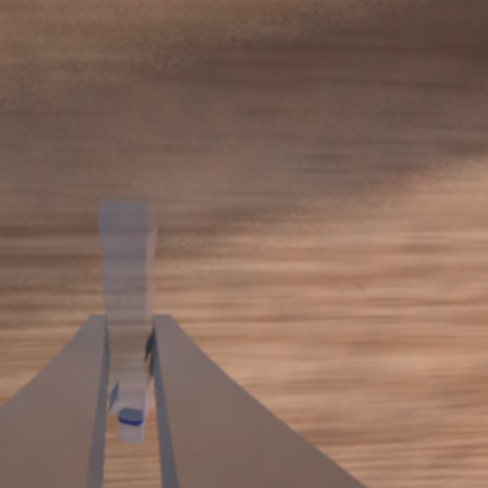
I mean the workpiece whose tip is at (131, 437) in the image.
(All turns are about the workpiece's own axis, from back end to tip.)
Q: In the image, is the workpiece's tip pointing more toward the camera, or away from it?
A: Away

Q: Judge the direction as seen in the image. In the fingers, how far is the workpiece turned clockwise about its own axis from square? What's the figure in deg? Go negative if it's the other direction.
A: 18

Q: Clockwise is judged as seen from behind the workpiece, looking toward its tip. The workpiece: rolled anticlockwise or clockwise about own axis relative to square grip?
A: Clockwise

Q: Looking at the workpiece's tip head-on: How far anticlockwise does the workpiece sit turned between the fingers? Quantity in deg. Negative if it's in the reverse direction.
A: 18
